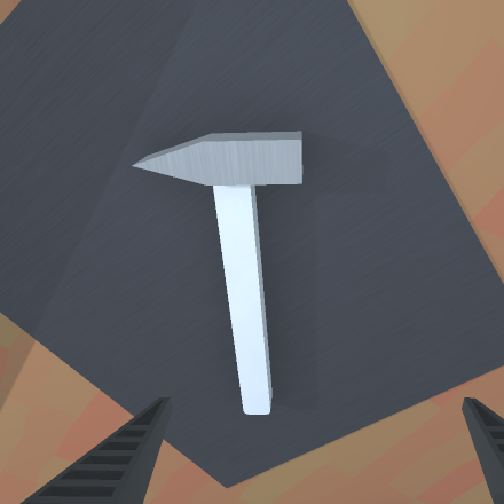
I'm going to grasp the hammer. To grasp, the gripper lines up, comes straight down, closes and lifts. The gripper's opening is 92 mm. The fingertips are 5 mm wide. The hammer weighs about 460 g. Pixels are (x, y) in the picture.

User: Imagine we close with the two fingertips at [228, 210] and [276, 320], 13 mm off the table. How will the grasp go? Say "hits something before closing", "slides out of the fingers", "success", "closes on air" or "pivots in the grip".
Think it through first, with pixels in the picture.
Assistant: Way in: a finger hits the hammer at [228, 207].
Answer: hits something before closing
